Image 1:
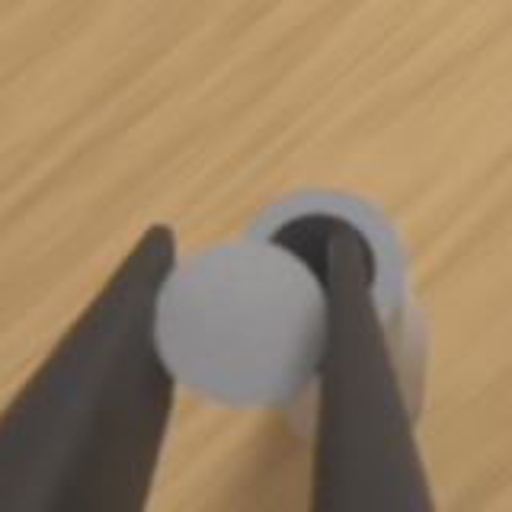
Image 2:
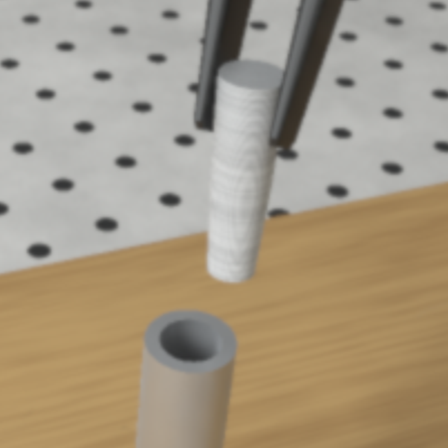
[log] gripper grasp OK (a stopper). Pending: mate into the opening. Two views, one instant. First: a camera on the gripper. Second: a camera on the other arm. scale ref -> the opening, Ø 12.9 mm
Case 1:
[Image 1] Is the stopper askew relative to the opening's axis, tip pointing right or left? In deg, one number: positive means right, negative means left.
-2

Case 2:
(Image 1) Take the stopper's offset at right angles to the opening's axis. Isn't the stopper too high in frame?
No

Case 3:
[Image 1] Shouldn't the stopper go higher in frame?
Yes

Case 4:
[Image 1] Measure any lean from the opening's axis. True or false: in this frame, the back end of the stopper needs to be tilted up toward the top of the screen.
True

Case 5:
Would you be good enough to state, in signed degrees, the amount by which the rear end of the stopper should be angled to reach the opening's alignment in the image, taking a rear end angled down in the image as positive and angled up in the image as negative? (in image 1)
-5°
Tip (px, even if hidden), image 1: (270, 350)
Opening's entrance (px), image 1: (317, 268)
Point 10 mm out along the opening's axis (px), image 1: (312, 250)
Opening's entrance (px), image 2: (190, 340)
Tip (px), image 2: (231, 268)
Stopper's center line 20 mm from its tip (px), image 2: (240, 183)
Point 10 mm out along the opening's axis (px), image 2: (194, 303)
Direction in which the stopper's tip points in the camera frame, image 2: [-0.04, 0.85, 0.53]
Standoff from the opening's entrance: 12 mm
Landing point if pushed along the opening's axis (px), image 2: (225, 313)
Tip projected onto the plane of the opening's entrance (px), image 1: (279, 365)
